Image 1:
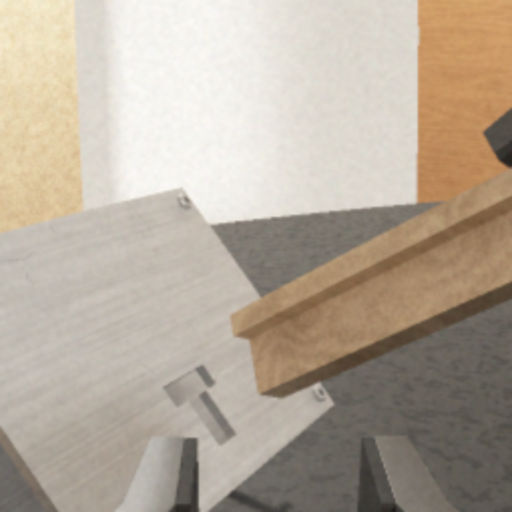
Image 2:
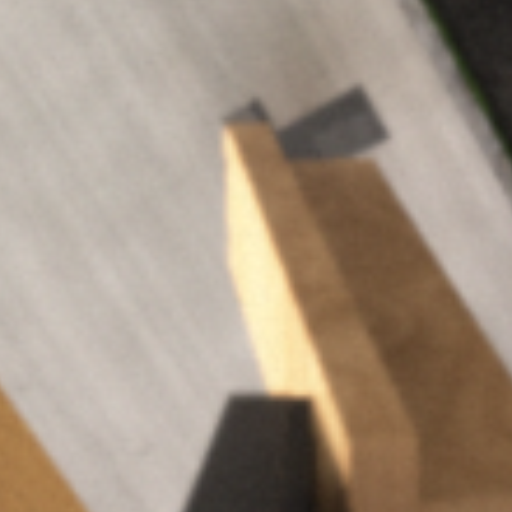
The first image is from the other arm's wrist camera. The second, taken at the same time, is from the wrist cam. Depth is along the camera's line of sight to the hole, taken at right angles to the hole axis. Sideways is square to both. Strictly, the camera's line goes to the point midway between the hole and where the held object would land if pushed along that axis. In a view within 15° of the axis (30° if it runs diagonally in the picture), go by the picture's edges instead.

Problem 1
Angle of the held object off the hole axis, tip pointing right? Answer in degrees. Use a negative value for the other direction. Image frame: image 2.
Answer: -10
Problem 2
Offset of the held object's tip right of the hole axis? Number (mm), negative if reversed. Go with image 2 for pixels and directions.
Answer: -1.4
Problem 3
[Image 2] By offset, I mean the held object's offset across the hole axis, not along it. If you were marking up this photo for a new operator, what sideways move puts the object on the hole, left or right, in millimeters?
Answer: Right, 1.4 mm
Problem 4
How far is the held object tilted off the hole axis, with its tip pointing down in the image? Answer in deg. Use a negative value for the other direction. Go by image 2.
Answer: -1
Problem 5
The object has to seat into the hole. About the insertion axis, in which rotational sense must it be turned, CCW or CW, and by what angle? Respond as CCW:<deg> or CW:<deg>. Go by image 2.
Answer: CCW:29
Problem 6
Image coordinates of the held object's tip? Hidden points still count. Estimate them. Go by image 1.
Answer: [263, 358]
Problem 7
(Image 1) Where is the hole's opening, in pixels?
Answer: [205, 407]
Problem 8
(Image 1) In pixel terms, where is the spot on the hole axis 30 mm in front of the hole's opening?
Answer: [288, 349]
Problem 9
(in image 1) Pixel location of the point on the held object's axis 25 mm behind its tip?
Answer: [342, 321]
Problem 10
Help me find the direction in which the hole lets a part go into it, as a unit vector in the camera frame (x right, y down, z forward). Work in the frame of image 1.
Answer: [-0.68, 0.46, 0.58]
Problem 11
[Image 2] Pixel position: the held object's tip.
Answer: [300, 191]
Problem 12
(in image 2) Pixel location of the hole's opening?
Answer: [315, 144]
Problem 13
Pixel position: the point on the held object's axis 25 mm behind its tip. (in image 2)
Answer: [329, 252]
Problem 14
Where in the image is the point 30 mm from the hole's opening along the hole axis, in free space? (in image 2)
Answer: [309, 202]
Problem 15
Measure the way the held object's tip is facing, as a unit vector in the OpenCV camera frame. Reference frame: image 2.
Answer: [-0.16, -0.39, 0.90]
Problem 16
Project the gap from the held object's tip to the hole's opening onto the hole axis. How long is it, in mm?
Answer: 22.7 mm
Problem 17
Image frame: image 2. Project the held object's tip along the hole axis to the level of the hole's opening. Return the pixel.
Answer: [306, 149]
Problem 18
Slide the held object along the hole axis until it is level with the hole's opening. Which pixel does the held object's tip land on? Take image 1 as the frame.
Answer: [202, 402]
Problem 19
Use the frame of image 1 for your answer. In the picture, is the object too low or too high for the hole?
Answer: It's too high in the picture.
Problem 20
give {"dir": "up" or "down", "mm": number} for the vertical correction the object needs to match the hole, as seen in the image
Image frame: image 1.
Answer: {"dir": "down", "mm": 1.6}
